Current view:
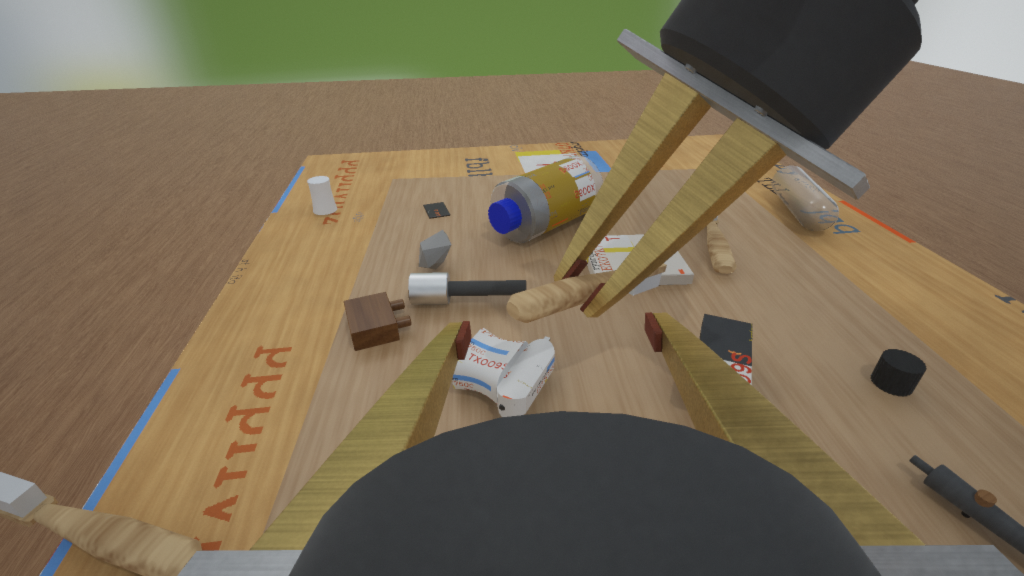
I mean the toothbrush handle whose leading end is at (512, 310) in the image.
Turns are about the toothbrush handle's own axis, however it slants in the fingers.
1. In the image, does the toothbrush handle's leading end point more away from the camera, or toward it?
Toward

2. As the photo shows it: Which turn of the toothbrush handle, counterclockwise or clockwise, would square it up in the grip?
Clockwise

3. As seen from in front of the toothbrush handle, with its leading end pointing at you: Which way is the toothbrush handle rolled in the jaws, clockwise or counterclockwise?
Counterclockwise

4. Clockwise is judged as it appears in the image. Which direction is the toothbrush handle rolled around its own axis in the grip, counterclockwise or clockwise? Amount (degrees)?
Counterclockwise, 17°
